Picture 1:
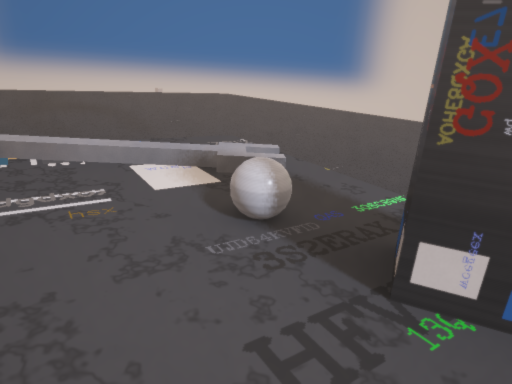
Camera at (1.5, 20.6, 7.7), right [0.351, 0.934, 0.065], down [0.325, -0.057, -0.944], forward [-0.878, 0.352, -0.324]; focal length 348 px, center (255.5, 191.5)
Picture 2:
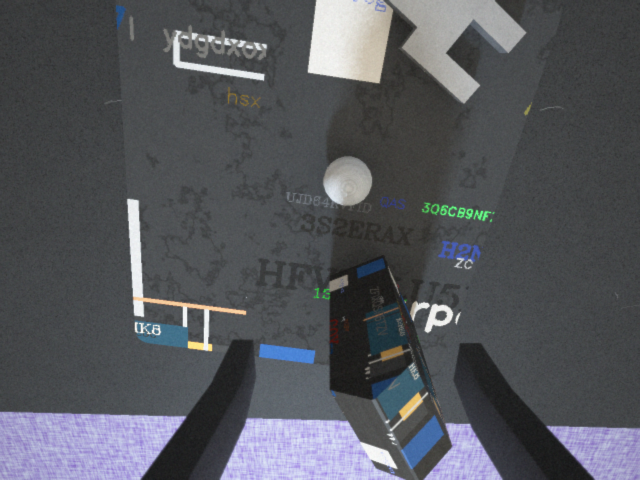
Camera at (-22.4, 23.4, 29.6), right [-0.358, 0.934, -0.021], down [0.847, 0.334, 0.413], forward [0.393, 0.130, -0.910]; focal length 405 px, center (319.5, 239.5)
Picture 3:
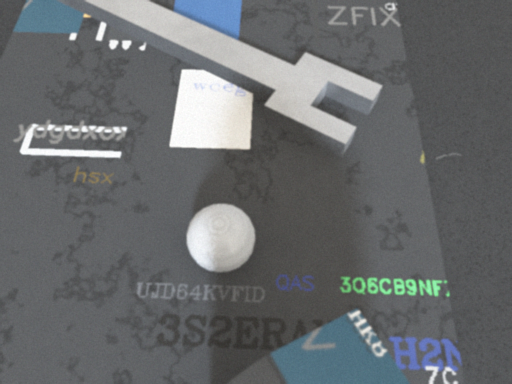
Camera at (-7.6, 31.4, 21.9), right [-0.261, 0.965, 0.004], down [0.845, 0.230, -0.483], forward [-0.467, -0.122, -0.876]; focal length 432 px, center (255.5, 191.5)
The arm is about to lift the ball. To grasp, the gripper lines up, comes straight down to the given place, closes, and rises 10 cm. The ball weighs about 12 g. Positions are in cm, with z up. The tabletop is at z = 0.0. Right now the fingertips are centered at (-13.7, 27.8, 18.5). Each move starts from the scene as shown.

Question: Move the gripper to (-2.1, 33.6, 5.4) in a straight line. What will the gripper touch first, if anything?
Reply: The carton

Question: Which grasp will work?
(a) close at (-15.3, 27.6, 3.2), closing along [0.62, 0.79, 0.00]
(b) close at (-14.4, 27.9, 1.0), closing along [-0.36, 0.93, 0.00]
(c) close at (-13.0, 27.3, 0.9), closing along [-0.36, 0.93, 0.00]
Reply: (b)

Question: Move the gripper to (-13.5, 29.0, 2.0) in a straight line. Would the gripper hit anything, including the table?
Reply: No
